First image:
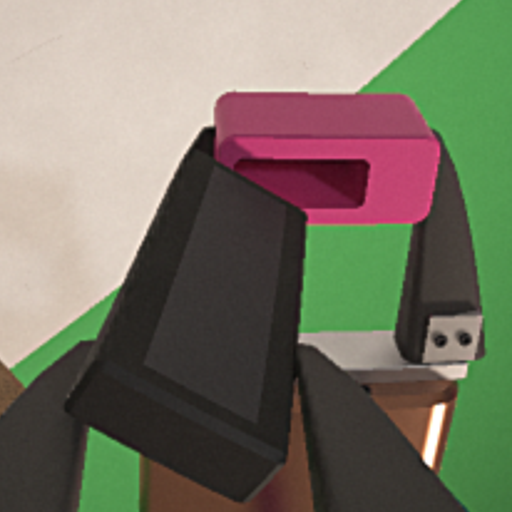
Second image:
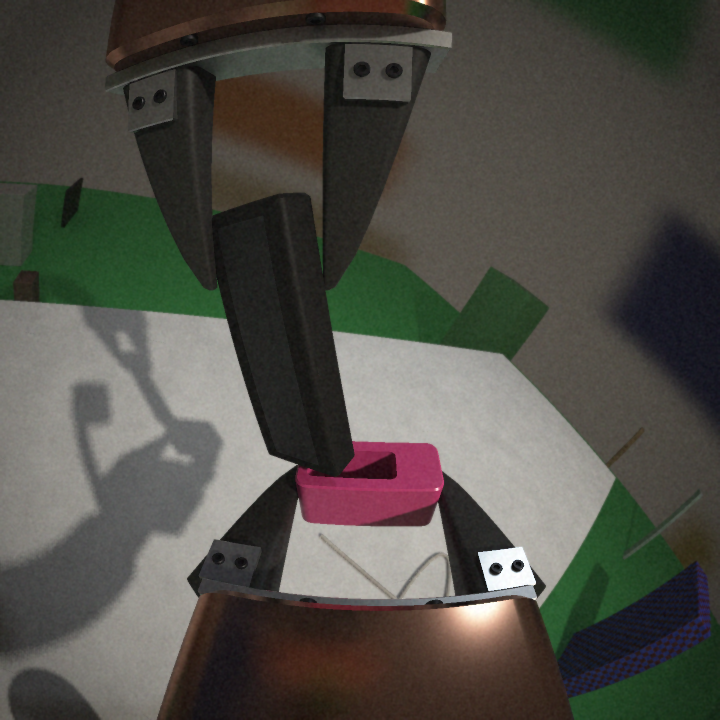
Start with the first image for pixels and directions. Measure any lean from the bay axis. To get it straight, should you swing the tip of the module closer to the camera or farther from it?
closer

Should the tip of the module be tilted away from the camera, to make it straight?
No

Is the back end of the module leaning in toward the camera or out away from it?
toward

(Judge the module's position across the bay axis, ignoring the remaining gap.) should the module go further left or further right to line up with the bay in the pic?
further right

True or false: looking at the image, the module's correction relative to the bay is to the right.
True

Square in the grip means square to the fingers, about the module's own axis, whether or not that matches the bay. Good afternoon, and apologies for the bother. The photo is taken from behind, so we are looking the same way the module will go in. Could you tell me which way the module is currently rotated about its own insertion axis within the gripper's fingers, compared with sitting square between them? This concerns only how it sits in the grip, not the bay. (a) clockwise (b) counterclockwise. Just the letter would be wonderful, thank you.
a

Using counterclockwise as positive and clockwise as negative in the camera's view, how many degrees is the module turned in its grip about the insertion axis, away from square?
-27°

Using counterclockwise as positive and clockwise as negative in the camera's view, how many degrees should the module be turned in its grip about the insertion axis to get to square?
+27°

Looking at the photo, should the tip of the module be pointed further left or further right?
It should be pointed further left.

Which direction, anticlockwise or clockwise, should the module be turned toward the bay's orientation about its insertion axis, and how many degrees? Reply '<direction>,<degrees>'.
anticlockwise,27

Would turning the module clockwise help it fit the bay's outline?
No.
